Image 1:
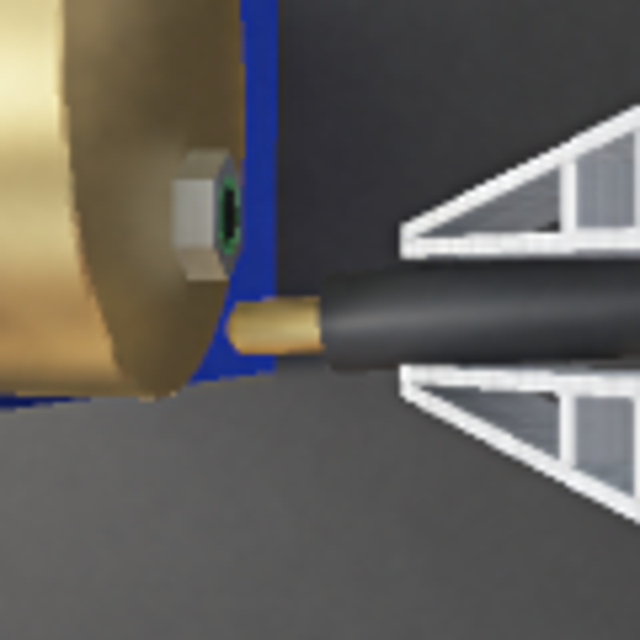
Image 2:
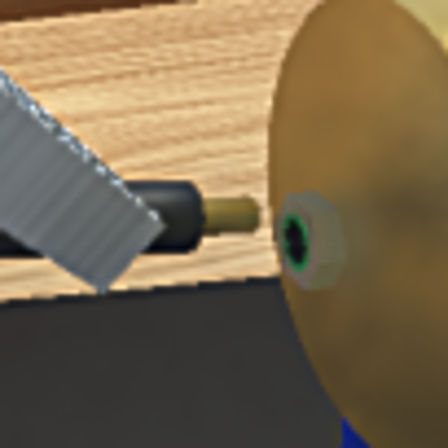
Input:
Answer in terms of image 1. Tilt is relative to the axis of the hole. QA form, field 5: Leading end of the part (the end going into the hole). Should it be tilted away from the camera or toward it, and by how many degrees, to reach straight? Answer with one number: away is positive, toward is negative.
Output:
-9°
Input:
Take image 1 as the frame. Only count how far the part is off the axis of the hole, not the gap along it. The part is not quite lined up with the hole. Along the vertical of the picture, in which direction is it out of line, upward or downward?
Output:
Downward
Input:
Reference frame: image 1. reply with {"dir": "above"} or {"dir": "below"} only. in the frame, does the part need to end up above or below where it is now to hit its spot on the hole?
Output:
{"dir": "above"}
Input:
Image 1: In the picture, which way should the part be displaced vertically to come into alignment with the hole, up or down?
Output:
Up
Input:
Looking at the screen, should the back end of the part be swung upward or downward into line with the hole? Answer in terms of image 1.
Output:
downward
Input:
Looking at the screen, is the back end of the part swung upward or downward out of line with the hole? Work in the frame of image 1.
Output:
upward
